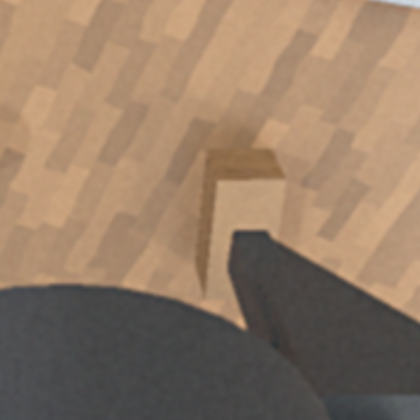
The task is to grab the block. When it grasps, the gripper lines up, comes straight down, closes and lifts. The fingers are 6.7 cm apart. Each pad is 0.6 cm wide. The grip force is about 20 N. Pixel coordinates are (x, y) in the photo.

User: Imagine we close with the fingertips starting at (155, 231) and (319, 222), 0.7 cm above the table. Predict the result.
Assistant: It's held firmly, and lifts cleanly.
